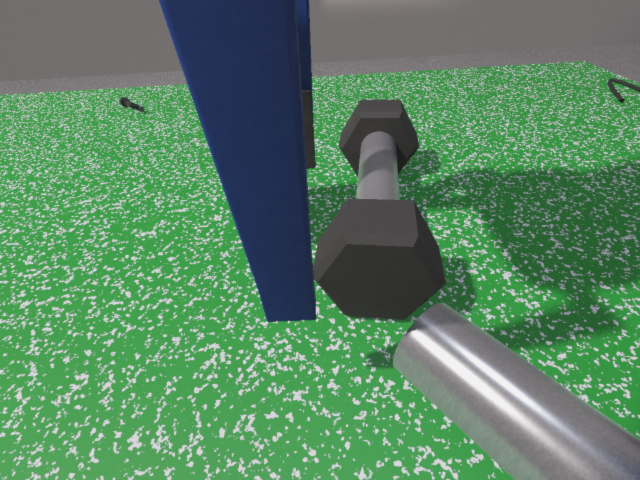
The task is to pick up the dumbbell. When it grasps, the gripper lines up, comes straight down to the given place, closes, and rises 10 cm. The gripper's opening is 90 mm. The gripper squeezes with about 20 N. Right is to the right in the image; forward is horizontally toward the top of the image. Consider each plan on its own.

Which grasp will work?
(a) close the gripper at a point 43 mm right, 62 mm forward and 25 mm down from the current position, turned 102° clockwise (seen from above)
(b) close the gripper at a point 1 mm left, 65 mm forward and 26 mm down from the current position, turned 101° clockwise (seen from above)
(a)

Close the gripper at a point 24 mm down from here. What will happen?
A finger catches its edge, and pushes it aside.

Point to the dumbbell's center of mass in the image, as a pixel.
[377, 185]
